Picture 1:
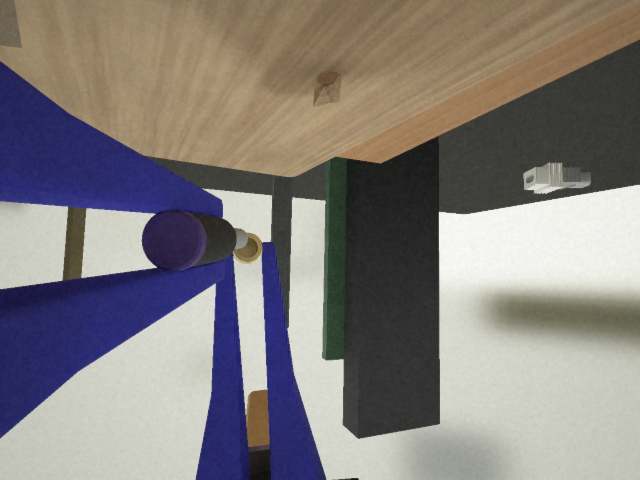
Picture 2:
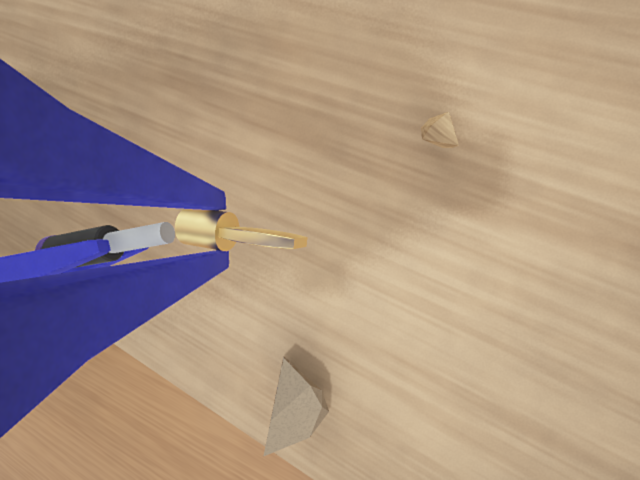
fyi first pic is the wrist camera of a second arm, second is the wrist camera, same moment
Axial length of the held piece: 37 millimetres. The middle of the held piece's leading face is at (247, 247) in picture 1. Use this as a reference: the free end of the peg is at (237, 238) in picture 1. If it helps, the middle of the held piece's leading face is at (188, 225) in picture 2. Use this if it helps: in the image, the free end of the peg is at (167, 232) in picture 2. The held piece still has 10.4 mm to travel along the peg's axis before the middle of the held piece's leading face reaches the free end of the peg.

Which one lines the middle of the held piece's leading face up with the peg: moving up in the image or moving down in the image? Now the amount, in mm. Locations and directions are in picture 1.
Up, 3.5 mm
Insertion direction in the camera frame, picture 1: [-0.05, 0.01, -1.00]
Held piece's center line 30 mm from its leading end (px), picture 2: (276, 239)

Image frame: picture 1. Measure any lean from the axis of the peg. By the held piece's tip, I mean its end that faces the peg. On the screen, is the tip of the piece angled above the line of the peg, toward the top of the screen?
Yes

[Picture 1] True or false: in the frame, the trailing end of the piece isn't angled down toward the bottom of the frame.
False
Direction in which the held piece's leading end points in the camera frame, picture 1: [0.22, -0.10, -0.97]
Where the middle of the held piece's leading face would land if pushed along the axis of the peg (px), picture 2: (159, 231)
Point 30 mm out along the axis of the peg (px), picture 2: (253, 216)

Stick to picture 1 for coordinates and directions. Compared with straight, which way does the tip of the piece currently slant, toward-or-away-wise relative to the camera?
Toward the camera

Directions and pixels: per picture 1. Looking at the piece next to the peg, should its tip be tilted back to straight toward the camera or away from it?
Its tip should be tilted back away from the camera.
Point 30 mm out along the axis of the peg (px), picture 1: (257, 237)
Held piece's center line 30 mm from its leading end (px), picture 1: (245, 252)
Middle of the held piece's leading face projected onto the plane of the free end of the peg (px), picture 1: (240, 248)
